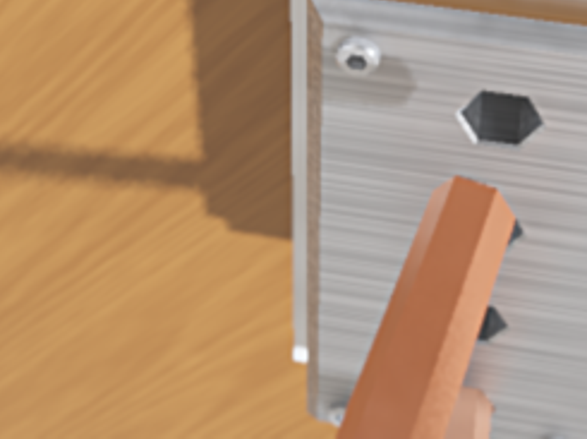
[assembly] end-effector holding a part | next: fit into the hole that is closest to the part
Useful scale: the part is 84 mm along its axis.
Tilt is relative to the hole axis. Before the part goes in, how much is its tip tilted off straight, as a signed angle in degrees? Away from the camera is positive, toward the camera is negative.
-4°
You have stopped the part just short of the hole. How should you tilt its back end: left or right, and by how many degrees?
Right, 12°
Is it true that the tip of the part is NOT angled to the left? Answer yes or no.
yes
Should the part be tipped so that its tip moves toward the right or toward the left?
Its tip should move toward the left.
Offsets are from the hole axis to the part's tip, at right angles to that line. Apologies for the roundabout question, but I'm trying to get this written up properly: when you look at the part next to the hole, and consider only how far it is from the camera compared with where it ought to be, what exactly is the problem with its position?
It's too close to the camera
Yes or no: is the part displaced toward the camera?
Yes
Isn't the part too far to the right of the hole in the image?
No
